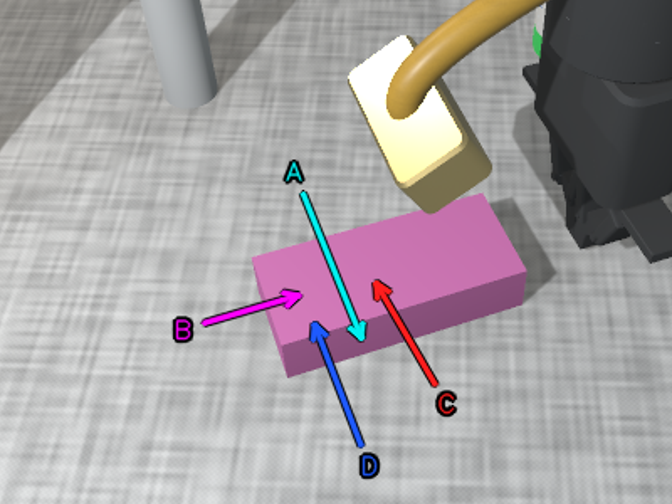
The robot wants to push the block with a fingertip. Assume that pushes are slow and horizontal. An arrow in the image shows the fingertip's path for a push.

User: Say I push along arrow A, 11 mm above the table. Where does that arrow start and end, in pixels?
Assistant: From (303, 193) to (361, 338)

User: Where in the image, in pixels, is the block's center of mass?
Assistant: (389, 281)

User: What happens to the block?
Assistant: It slides, and turns counterclockwise by about 55° (seen from above).
